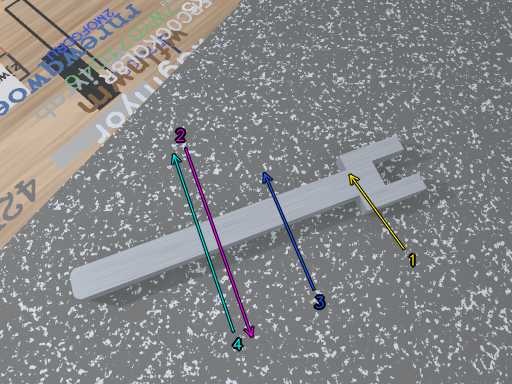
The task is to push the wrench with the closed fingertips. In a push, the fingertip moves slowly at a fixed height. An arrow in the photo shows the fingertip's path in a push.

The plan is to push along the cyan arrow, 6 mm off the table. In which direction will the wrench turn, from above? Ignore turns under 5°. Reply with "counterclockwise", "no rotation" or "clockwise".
clockwise
